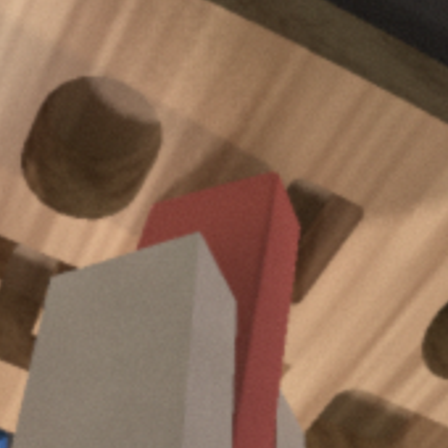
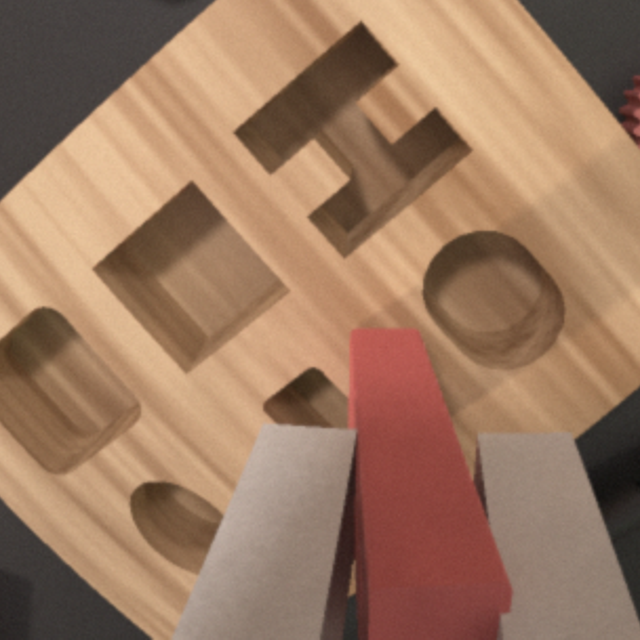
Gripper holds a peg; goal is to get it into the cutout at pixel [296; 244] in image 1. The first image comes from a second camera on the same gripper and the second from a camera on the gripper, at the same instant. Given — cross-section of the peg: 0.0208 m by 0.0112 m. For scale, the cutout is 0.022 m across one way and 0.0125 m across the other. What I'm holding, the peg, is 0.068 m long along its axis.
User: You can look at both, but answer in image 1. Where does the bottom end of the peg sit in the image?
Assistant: (224, 218)

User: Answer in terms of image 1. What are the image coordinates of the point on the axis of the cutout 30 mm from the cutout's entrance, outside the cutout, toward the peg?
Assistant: (292, 377)

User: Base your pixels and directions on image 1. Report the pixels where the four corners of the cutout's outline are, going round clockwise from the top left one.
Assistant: (296, 174), (368, 209), (297, 307), (228, 277)

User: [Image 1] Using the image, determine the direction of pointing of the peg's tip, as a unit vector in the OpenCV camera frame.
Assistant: [0.10, -0.67, 0.73]

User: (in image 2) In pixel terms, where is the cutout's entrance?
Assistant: (330, 430)

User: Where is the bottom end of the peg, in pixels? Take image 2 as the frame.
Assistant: (383, 388)

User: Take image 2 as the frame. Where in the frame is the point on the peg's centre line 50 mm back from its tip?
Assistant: (414, 561)

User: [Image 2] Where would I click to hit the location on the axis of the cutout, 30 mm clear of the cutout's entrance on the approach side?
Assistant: (320, 530)

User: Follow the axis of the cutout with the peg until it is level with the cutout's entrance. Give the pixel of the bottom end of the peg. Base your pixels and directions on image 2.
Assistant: (383, 386)

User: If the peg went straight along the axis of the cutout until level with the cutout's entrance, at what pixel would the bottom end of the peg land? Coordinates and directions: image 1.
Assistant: (225, 215)

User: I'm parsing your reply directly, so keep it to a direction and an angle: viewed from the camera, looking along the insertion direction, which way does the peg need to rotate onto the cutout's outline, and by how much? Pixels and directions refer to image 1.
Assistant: counterclockwise 42.2°

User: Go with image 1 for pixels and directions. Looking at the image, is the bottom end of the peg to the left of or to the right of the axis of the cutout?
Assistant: Left

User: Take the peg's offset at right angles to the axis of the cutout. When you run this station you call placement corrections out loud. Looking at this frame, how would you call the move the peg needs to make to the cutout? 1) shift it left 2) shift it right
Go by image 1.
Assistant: 2

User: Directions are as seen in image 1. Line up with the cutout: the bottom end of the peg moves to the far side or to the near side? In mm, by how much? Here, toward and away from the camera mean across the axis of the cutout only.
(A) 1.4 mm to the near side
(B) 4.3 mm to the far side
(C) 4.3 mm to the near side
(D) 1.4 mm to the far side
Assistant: B

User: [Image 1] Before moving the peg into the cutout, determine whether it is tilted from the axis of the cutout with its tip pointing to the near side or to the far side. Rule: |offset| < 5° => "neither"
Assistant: neither
